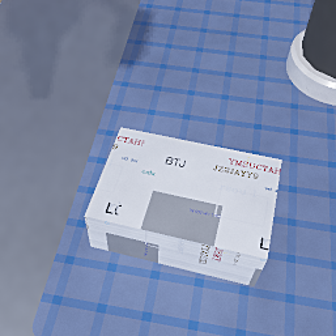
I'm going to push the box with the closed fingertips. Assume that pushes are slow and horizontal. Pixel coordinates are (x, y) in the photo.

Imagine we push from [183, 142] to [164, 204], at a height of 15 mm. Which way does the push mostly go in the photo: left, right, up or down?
down

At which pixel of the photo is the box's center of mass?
[184, 203]

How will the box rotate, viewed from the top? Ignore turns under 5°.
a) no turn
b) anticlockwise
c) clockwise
b
